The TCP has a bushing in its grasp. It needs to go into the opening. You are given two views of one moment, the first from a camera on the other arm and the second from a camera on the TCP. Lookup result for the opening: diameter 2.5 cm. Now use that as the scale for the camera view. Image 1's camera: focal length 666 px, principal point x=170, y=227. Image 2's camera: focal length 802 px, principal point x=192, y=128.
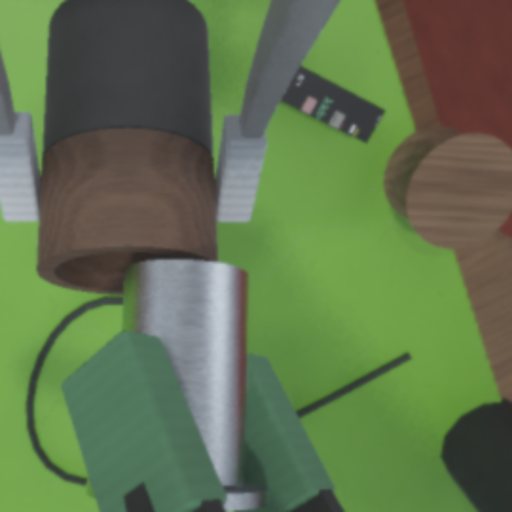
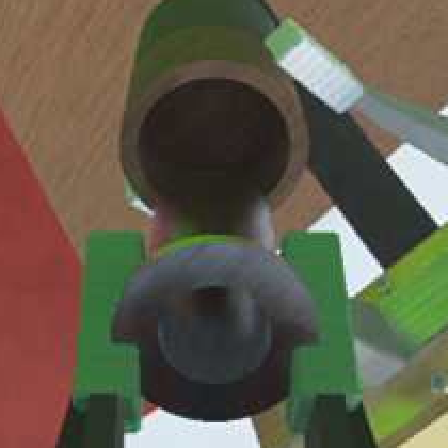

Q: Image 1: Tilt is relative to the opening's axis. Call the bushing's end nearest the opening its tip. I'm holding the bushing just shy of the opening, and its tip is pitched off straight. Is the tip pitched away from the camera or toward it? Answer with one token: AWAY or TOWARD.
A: TOWARD
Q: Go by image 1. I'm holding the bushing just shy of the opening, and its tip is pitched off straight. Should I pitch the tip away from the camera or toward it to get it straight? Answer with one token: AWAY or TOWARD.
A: AWAY
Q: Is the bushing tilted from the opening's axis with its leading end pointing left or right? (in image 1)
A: right
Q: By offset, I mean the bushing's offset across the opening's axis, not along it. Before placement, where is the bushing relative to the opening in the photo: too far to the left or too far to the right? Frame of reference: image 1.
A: It's too far to the right.
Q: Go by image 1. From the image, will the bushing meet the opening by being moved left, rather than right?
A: Yes
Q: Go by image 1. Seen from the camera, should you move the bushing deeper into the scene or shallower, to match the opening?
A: Deeper
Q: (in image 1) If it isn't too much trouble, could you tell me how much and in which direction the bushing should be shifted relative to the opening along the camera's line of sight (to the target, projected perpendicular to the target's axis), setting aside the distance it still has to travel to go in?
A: 7.9 mm away from the camera
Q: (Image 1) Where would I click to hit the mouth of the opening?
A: x=128, y=273
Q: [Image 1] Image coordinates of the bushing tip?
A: x=187, y=273
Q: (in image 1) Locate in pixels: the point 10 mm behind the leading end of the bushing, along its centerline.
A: x=184, y=336
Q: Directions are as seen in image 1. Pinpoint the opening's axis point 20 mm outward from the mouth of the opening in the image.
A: x=127, y=393
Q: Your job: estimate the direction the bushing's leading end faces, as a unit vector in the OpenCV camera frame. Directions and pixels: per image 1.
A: [0.05, -0.96, 0.26]
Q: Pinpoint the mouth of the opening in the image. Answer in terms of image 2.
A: x=213, y=149
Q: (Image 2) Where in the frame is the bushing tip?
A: x=211, y=223
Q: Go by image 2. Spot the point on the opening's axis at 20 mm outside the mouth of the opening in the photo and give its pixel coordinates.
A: x=217, y=211
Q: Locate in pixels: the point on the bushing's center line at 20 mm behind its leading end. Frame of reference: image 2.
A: x=213, y=284
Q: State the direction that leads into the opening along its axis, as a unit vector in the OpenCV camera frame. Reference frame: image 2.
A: [0.00, -0.41, 0.91]
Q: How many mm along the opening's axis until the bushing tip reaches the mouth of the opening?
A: 2.3 mm
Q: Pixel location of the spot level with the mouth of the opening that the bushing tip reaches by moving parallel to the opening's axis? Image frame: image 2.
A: x=210, y=216
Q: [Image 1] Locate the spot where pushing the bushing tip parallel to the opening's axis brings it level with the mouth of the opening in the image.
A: x=186, y=259
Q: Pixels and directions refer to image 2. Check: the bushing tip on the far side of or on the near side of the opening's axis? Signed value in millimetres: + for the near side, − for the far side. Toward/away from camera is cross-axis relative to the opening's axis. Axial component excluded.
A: -12.5
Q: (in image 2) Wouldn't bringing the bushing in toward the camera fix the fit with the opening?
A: Yes
